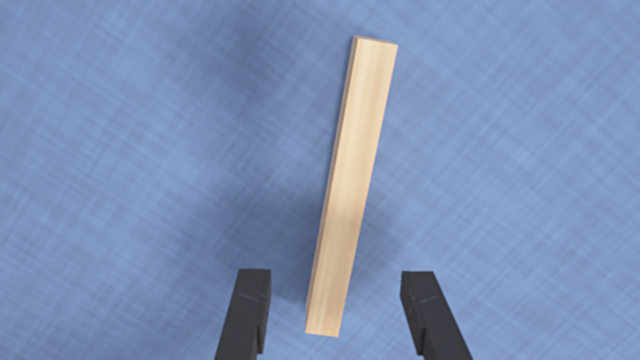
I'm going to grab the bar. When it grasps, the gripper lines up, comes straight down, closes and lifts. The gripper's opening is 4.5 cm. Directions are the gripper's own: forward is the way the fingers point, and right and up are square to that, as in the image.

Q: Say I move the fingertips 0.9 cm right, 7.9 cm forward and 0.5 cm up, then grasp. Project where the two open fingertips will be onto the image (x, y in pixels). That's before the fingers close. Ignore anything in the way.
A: (300, 190) and (391, 191)

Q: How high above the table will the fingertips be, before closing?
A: 1.4 cm

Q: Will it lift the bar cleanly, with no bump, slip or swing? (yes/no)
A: yes
